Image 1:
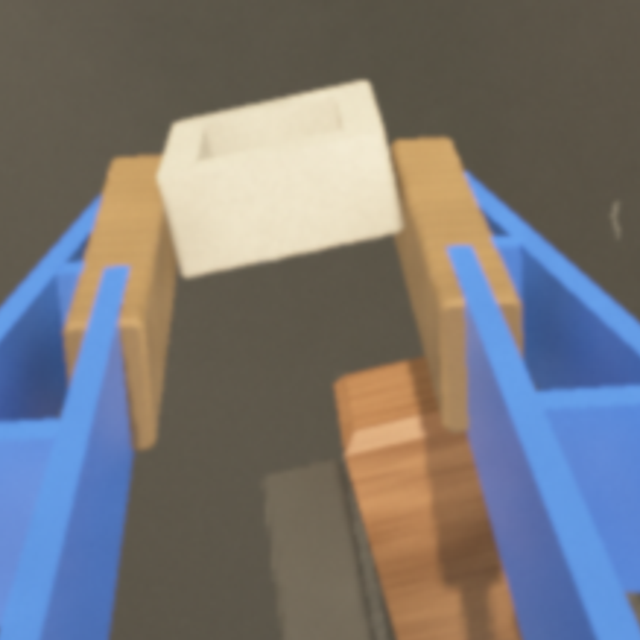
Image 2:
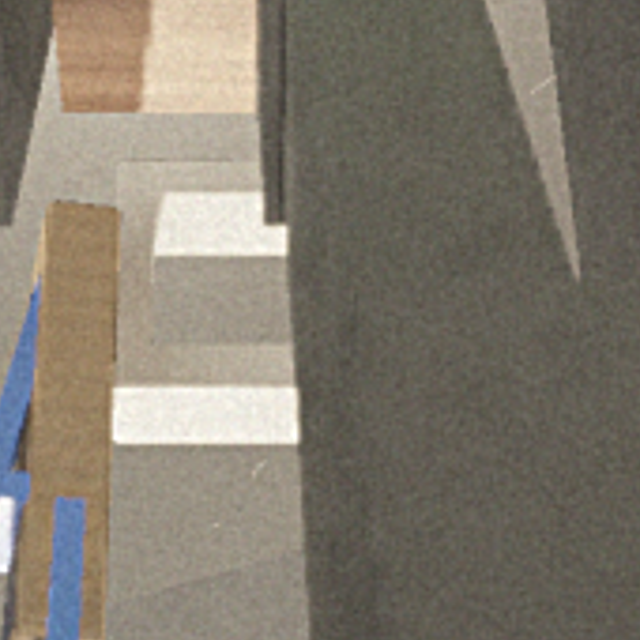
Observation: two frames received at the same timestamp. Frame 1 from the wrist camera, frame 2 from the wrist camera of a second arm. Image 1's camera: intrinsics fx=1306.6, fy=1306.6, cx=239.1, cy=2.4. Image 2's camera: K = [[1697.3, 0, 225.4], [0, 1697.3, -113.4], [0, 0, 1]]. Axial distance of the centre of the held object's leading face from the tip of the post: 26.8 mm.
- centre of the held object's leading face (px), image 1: [291, 219]
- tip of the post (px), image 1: [398, 390]
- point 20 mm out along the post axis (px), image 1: [360, 247]
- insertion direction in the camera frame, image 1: [0.26, 0.93, 0.24]
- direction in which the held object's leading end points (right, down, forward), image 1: [0.23, 0.96, 0.15]
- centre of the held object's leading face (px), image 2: [238, 266]
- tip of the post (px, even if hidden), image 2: [161, 57]
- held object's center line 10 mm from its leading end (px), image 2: [234, 318]
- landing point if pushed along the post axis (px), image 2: [240, 77]
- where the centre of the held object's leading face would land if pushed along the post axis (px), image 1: [346, 414]
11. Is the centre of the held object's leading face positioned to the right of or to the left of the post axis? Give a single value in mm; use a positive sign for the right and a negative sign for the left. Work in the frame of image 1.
-7.0
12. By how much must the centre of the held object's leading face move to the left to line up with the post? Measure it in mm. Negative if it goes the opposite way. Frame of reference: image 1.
-7.0
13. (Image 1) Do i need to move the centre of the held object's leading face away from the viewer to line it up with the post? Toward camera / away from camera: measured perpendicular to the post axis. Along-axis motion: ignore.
yes
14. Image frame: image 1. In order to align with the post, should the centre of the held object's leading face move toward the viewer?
no
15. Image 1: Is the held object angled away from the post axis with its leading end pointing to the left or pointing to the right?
left
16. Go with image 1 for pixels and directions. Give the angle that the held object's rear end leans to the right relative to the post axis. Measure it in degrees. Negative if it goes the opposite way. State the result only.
2
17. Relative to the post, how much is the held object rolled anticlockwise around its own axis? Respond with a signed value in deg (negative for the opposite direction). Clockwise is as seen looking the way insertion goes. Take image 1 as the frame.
-1
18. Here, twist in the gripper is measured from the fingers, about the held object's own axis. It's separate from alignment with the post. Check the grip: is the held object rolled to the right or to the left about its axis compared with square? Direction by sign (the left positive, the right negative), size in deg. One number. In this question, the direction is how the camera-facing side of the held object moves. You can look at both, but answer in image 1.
1
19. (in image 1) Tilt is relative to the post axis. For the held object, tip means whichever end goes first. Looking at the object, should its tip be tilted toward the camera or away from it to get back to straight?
away
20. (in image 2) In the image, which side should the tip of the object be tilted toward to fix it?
Left
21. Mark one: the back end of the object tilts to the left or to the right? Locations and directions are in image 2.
left
